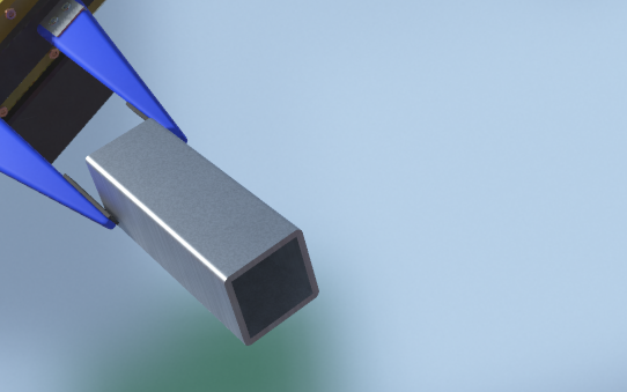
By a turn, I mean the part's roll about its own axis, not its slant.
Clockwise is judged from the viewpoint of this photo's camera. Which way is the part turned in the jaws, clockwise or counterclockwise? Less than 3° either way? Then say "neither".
Clockwise
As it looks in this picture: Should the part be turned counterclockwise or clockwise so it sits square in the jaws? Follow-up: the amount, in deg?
22° counterclockwise
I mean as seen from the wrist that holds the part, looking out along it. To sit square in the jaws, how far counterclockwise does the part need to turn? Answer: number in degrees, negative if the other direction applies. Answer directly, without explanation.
-22
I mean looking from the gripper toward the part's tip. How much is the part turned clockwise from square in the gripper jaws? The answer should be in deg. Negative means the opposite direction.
-22
